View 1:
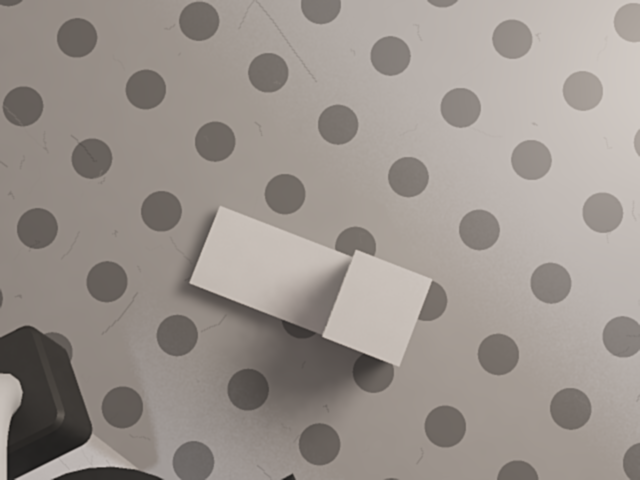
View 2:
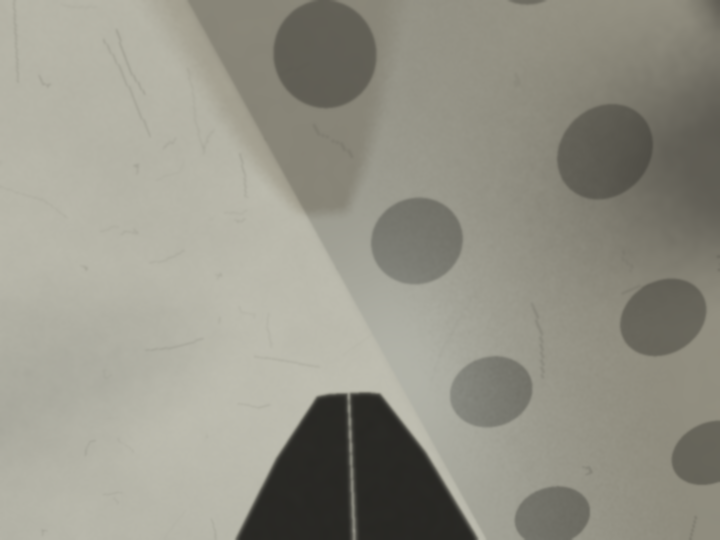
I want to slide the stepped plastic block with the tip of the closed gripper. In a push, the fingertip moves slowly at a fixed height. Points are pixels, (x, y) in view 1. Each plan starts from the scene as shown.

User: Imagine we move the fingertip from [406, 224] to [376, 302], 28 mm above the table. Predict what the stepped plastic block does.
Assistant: It slides, and turns clockwise by about 20° (seen from above).

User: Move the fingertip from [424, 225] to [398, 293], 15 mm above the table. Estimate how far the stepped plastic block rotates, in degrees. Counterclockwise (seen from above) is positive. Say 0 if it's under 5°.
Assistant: -20

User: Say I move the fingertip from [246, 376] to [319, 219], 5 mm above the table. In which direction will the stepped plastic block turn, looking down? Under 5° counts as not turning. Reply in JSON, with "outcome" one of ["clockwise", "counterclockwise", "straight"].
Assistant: {"outcome": "clockwise"}

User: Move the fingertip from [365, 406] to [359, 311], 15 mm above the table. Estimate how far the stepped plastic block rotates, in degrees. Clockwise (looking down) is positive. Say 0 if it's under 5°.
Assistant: -25

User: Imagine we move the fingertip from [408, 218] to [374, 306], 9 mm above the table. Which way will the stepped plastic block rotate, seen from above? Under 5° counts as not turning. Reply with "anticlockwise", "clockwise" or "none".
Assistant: clockwise

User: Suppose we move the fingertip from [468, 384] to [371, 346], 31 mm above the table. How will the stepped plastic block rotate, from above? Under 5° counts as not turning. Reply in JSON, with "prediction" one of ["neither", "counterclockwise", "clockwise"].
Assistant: {"prediction": "clockwise"}
